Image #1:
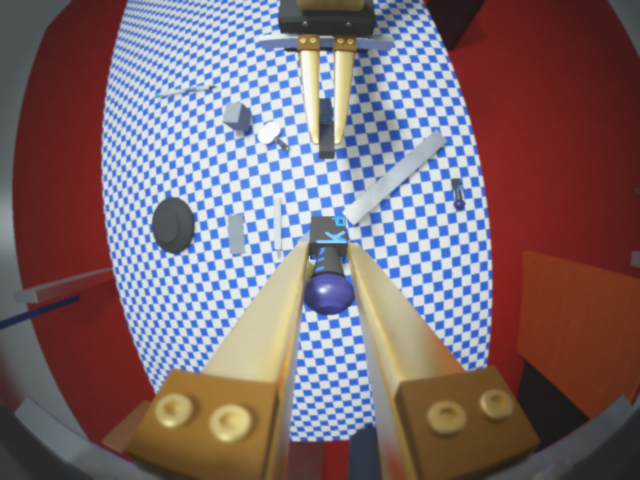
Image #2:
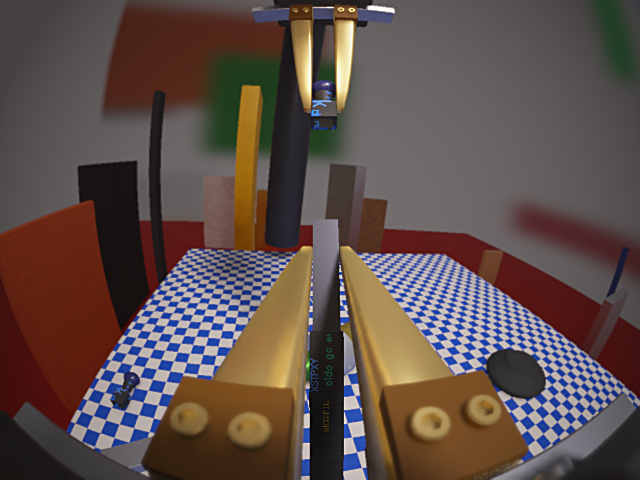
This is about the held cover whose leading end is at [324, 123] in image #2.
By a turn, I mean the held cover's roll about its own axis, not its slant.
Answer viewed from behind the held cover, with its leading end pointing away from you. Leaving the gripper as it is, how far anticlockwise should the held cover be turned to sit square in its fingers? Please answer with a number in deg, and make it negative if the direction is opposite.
0.0
